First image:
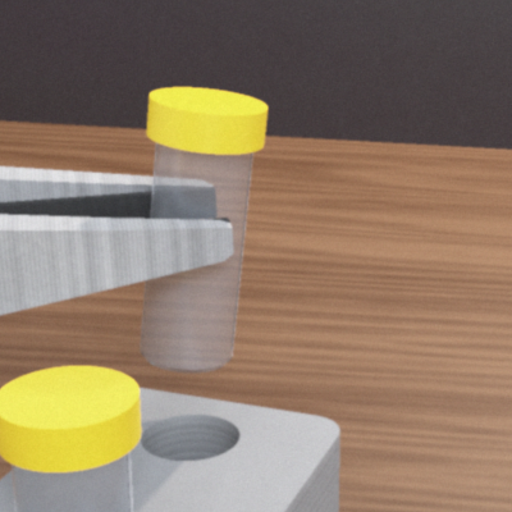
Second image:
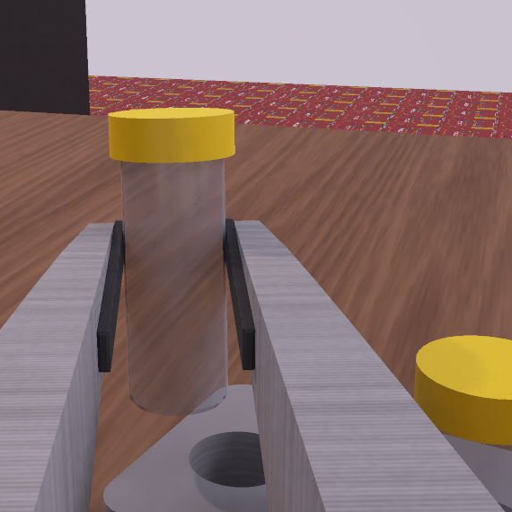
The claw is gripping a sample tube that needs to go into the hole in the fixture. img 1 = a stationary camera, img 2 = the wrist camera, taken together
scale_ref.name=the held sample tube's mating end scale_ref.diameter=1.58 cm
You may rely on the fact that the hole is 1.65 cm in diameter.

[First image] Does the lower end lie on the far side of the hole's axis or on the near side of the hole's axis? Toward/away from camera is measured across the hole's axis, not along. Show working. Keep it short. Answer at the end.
The first image: lower end at [186, 356], hole at [190, 436]
The second image: lower end at [178, 397], hole at [239, 458]
Let g be the gap along the axis, d the offset away from the first image's camera, and s the offset to the right in the first image
s ≈ -0.4 mm
In the first image it looks 13.9 mm out along the axis: 0.88 g + 0.47 d = 13.9
In the second image it looks -9.7 mm across the axis (right is positive): -1.0 d + 0.03 s = -9.7
Solving: g = 10.6 mm, d = 9.7 mm
So: Far side
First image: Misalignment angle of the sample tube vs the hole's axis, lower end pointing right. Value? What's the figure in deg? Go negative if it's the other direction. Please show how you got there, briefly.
Lower end at [186, 356]
30 mm back along its center line: [201, 190]
If it were straight, that would be at [181, 190]
The difference has a component of 20.0 px right
At about 6.15 px/mm, that's 20.0 / 6.15 = 3.3 mm
Its tail end leans asin(3.3 / 30) = 6° that way, so its lower end points left
So: -6
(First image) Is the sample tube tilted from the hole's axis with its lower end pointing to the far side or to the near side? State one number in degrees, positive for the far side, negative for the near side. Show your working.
If it were straight, the sample tube would be seen about 65° from end-on
It's seen about 67° from end-on
Its tail end leans 67 - 65 = 2° to the far side, so its lower end points to the near side
So: -2
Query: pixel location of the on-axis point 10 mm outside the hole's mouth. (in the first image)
[189, 383]
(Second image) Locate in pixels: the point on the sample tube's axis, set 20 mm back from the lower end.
[175, 275]
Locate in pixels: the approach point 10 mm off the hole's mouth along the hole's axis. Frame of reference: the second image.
[239, 401]
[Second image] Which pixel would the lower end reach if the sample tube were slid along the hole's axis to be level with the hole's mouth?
[179, 456]
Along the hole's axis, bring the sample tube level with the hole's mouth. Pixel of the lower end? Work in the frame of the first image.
[187, 410]
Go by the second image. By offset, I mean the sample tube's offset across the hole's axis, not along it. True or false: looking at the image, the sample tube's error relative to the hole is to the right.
False
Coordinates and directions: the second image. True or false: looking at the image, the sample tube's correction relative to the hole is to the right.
True
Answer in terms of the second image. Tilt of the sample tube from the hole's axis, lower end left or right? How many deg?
1 deg right
